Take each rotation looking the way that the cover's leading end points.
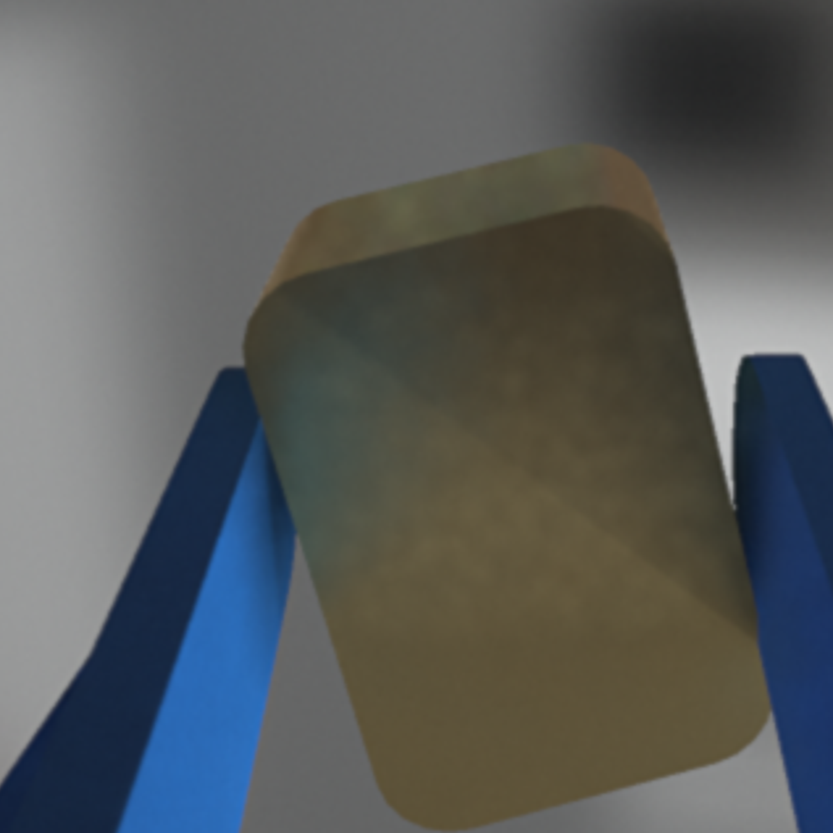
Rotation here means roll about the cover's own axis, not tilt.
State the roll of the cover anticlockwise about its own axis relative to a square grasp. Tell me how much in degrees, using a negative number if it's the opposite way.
13
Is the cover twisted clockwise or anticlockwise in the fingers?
Anticlockwise
